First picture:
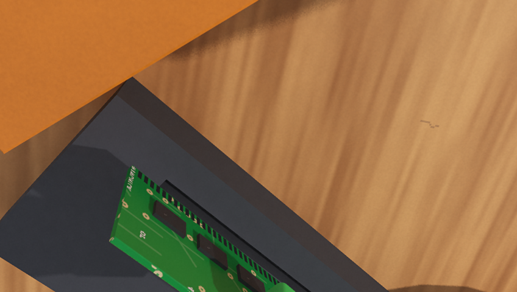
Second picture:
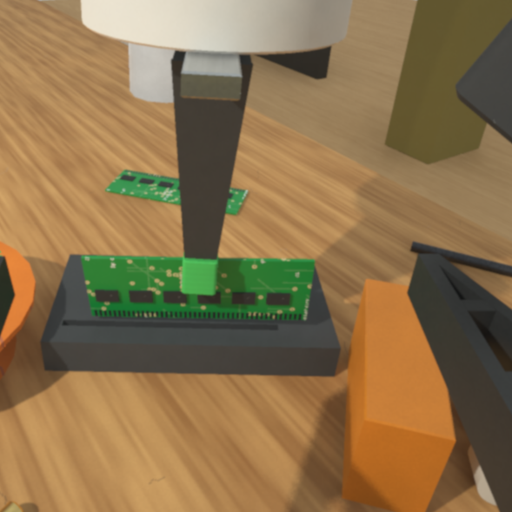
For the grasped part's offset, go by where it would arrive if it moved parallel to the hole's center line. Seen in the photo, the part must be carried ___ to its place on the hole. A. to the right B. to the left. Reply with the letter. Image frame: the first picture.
A
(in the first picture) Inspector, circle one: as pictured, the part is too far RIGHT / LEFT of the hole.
Left
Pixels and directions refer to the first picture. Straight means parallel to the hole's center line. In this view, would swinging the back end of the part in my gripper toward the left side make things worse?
No
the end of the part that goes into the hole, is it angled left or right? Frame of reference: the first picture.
left
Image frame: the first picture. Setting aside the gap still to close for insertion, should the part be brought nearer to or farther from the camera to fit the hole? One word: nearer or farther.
farther
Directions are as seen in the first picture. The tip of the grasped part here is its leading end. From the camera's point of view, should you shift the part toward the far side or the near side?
The far side
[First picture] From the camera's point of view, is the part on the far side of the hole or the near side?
The near side
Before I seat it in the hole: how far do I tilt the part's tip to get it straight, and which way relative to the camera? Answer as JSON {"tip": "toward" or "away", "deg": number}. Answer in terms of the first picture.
{"tip": "toward", "deg": 2}
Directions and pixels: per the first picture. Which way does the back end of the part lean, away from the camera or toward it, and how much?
Toward the camera, 2 degrees.
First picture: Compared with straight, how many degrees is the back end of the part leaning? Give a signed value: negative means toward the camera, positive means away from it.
-2°
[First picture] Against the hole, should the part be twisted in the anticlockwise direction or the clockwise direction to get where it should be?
anticlockwise
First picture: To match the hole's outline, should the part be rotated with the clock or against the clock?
against
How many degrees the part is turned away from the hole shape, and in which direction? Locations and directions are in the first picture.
2° clockwise
